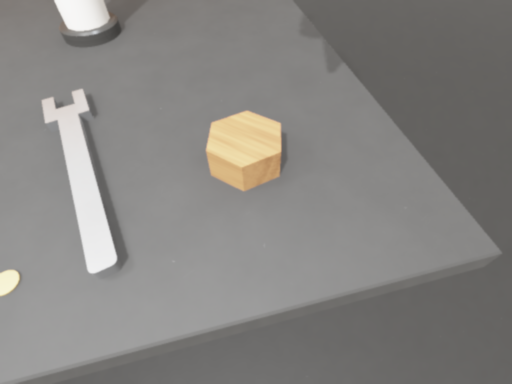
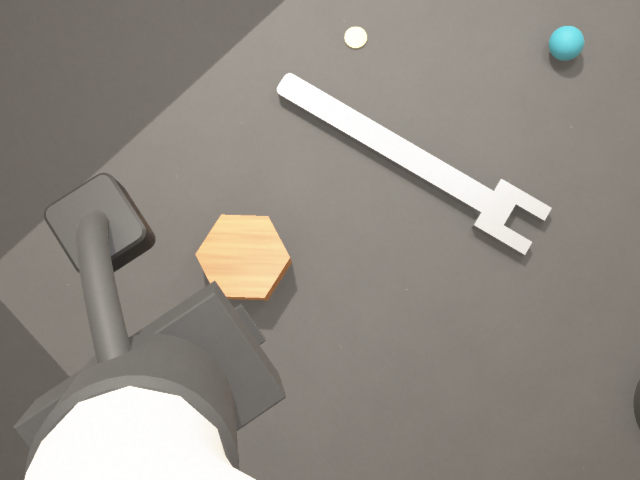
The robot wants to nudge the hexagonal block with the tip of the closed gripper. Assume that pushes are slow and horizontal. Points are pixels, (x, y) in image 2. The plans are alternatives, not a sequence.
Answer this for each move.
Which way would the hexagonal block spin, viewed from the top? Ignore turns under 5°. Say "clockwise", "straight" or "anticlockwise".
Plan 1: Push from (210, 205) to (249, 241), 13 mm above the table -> clockwise
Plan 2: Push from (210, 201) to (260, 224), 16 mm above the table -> clockwise
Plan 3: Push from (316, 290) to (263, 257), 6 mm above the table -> anticlockwise
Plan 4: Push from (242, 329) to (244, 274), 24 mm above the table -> straight
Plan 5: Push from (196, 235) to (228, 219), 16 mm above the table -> clockwise
